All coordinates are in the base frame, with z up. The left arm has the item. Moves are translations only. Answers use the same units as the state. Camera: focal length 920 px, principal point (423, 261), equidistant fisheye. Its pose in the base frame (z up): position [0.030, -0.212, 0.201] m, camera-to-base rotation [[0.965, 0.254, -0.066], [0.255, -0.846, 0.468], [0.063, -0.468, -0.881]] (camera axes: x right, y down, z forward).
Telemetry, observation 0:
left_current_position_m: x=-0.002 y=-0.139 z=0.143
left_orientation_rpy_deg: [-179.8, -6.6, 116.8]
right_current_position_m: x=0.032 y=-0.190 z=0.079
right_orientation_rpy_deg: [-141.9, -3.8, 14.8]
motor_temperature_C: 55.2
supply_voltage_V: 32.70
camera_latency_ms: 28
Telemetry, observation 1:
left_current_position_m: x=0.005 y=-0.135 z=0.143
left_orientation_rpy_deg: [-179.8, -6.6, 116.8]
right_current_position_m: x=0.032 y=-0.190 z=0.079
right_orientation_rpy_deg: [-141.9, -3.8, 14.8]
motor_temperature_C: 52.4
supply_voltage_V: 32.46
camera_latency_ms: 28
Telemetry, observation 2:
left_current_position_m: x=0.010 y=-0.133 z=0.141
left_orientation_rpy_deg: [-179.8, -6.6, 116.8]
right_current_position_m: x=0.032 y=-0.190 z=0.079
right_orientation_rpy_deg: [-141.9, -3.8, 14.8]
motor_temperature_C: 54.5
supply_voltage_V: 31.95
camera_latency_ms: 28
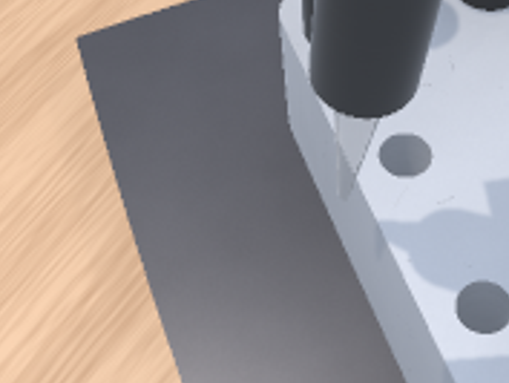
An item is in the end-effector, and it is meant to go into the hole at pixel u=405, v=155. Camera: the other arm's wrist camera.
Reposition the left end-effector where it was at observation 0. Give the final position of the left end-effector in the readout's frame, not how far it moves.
x=-0.002 y=-0.139 z=0.143
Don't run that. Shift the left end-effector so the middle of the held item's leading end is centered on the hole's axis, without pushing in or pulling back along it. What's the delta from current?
x=0.007 y=0.018 z=0.000
